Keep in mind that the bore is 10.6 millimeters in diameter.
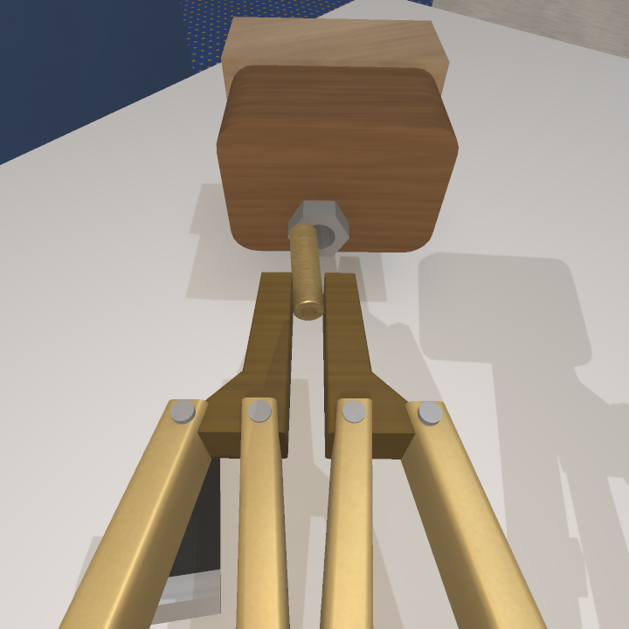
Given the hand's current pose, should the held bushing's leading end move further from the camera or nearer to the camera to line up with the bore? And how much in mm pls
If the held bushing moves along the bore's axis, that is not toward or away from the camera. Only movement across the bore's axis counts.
4.6 mm further

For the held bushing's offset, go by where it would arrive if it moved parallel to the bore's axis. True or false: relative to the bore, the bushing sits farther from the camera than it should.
False

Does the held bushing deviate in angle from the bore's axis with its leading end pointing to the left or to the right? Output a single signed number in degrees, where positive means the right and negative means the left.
-4

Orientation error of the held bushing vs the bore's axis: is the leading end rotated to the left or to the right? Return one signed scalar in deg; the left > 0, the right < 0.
4
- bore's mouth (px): [318, 237]
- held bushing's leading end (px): [303, 233]
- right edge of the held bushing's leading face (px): [316, 233]
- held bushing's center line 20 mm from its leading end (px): [306, 282]
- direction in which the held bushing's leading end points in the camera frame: [-0.07, -0.79, 0.61]
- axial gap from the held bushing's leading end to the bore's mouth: 3.4 mm
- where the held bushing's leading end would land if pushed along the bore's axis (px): [303, 226]
